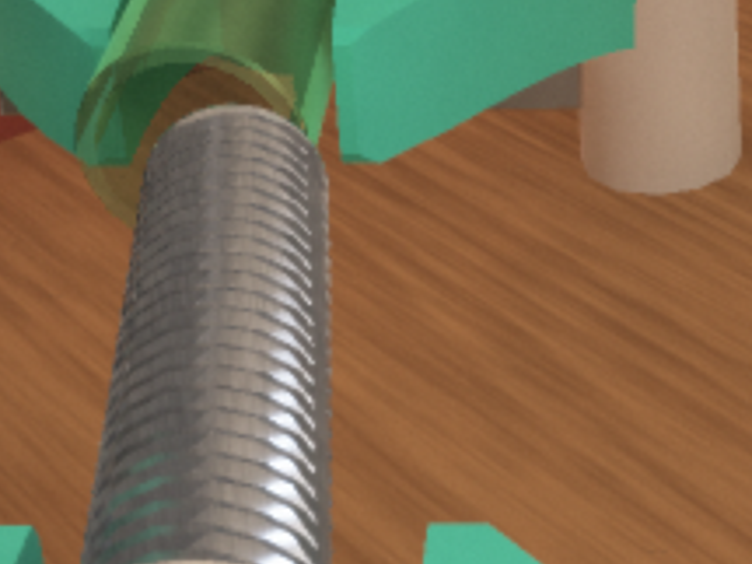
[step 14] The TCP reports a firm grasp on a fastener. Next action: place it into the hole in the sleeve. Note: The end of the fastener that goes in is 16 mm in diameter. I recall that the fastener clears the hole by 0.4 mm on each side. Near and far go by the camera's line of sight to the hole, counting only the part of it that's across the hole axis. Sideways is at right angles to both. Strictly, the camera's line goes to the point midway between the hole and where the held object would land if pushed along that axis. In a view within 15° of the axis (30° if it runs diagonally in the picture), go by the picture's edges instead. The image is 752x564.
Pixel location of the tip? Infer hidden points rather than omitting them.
[236, 183]

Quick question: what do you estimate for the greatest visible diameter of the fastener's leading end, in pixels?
173 px

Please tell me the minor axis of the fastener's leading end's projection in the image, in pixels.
149 px

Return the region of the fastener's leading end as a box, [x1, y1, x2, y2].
[150, 106, 322, 256]

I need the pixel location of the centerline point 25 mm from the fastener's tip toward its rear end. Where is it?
[225, 338]

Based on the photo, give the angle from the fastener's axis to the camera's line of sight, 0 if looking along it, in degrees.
28°

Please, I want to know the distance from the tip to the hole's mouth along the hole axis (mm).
4 mm

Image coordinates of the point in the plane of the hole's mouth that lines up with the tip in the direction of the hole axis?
[244, 159]

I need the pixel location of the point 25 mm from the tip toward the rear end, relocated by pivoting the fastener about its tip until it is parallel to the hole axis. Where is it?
[187, 339]

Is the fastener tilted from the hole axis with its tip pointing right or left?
Left

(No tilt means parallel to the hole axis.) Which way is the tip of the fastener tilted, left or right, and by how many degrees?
Left, 6 degrees

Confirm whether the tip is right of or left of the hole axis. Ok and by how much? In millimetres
Right, 4 mm

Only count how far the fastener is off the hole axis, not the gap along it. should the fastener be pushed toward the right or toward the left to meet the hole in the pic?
toward the left
